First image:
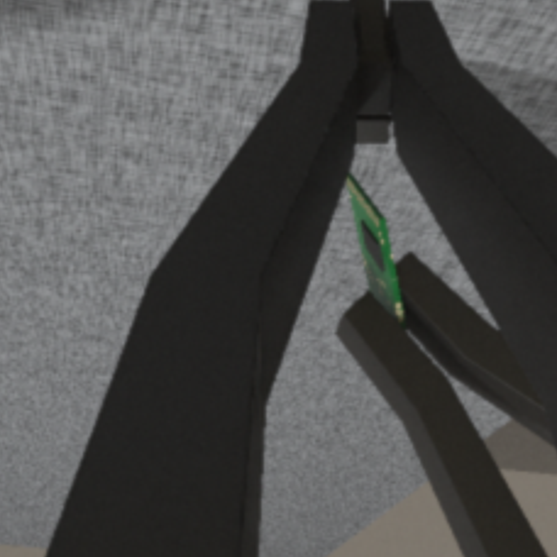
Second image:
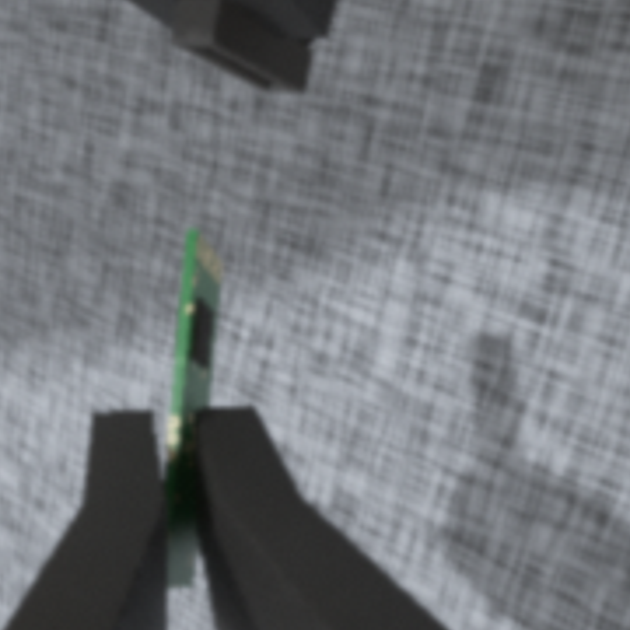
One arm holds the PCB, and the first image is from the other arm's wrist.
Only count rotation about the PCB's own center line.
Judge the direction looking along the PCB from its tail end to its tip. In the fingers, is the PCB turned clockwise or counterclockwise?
Counterclockwise

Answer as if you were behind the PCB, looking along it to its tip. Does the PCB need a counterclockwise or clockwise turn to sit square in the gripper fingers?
Clockwise

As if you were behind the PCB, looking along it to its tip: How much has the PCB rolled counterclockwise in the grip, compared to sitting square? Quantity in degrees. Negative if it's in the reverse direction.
+17

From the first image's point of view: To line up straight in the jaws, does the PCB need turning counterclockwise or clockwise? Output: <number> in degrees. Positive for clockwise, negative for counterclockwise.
-17
